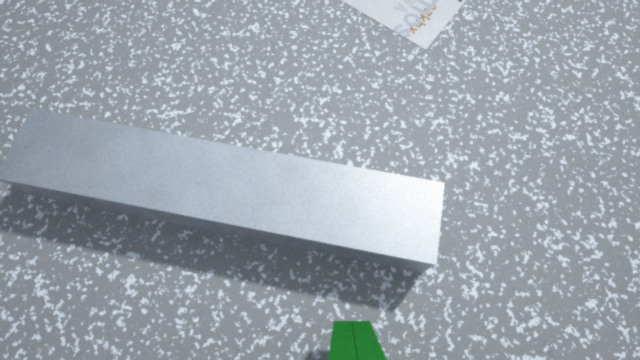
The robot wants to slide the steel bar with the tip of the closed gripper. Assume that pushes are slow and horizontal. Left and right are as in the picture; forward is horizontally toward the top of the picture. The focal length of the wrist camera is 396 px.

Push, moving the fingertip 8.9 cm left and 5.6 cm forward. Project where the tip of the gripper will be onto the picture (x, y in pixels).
(122, 178)

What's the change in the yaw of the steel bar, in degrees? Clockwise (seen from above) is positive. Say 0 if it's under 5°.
8
